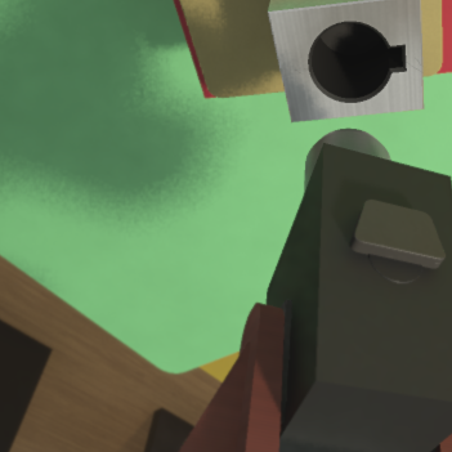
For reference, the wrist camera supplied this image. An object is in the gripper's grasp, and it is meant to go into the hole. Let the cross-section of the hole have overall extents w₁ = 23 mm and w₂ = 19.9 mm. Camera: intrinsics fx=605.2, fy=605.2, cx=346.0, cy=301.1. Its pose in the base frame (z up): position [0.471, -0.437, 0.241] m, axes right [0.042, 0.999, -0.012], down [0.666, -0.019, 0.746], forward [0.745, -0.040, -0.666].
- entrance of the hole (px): (350, 64)
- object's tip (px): (348, 157)
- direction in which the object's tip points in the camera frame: [0.00, -0.82, 0.58]
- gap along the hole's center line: 29 mm
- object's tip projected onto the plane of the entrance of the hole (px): (349, 93)
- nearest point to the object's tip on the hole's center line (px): (349, 127)
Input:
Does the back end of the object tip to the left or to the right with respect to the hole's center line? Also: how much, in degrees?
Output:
right, 1 degree
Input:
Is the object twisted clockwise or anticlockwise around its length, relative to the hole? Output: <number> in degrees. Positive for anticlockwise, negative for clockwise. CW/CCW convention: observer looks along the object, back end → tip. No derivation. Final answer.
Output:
-25
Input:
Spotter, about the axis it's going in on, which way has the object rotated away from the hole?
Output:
Clockwise
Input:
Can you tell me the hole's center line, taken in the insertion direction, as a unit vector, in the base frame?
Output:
[0.00, 0.00, -1.00]
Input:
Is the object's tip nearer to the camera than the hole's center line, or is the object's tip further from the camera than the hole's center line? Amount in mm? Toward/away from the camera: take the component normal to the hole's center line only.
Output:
further, 8 mm
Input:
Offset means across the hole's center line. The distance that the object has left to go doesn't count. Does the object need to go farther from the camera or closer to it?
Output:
Closer to the camera, by 8 mm.
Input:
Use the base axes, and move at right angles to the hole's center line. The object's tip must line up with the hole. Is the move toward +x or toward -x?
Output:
-x
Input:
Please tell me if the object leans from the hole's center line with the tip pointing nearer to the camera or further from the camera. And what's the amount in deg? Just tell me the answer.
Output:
nearer, 7 degrees
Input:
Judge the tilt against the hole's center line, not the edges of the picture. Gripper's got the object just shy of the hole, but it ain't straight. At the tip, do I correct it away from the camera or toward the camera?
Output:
Away
